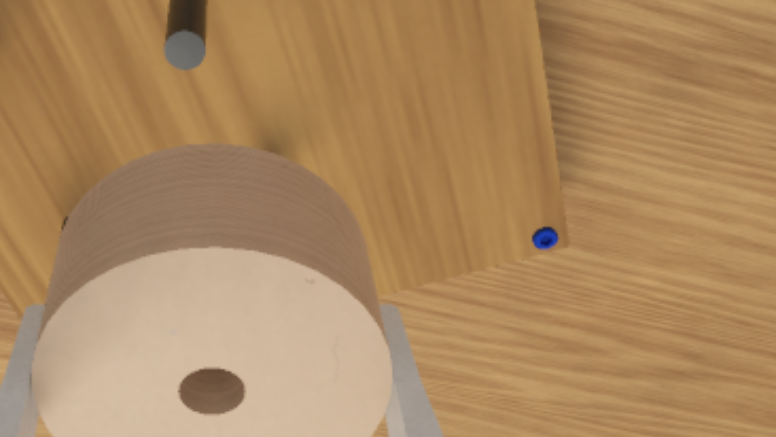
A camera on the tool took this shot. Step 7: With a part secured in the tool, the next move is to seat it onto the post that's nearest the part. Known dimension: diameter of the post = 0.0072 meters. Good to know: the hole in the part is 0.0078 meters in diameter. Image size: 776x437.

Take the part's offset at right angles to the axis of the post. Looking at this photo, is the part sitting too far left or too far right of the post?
It's sitting too far right.
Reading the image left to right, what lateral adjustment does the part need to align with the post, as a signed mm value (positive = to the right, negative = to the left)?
-5 mm
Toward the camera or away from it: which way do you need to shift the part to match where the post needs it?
Toward
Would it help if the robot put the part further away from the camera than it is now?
No
